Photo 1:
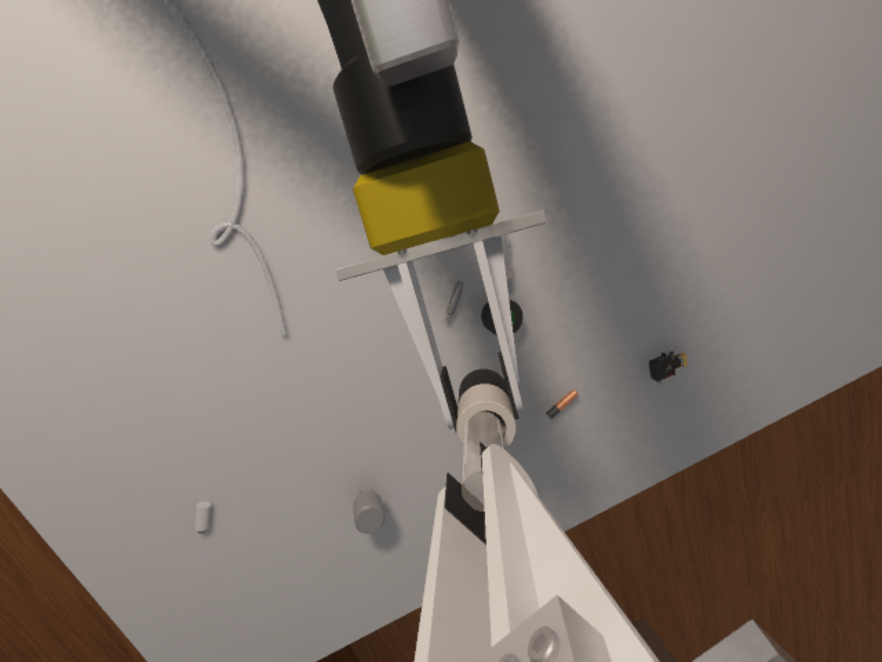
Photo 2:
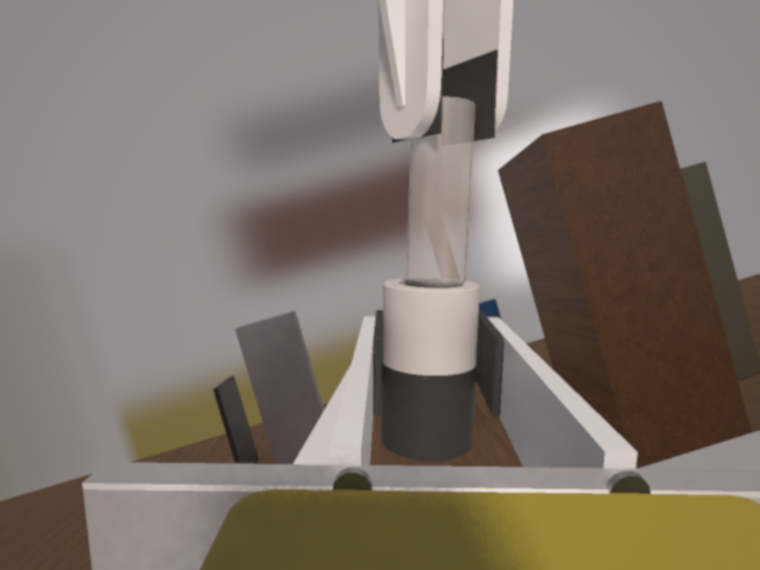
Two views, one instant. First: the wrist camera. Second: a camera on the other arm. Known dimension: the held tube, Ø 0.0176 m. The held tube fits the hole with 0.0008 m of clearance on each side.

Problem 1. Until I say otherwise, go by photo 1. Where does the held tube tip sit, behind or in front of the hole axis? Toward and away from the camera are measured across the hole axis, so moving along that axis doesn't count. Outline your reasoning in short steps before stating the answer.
Photo 1: tip at (483, 427), hole at (486, 429)
Photo 2: tip at (435, 282), hole at (430, 283)
Let g be the gap along the axis, d the offset away from photo 1's camera, and s the offset to the right in photo 1
s ≈ -1.5 mm
In photo 1 it looks -0.9 mm out along the axis: 0.43 g + 0.9 d + 0.01 s = -0.9
In photo 2 it looks 0.2 mm out along the axis: 0.99 g + 0.13 d + 0.01 s = 0.2
Solving: g = 0.4 mm, d = -1.2 mm
Answer: In front
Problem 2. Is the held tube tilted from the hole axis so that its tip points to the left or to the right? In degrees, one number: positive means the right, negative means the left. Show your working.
Tip at (483, 427)
10 mm back along its center line: (483, 437)
If it were straight, that would be at (483, 437)
The difference has a component of 0.2 px to the left
At about 2.2 px/mm, that's 0.2 / 2.2 = 0.1 mm
Its back end leans asin(0.1 / 10) = 1° that way, so its tip points to the right
Answer: 1
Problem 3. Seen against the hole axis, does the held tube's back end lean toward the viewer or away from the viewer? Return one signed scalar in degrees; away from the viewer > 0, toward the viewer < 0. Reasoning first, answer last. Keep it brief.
If it were straight, the held tube would be seen about 26° from end-on
It's seen about 27° from end-on
Its back end leans 27 - 26 = 1° away from the viewer, so its tip points toward the viewer
Answer: 1
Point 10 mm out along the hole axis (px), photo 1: (487, 438)
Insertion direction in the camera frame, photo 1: [0.06, -0.23, 0.97]
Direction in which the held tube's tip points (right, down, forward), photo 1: [0.07, -0.25, 0.96]
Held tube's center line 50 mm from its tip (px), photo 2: (443, 107)
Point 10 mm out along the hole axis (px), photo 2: (431, 249)
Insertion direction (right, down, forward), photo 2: [-0.02, 0.99, 0.15]
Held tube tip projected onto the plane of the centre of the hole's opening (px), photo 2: (435, 284)
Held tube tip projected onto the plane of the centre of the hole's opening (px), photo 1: (483, 427)
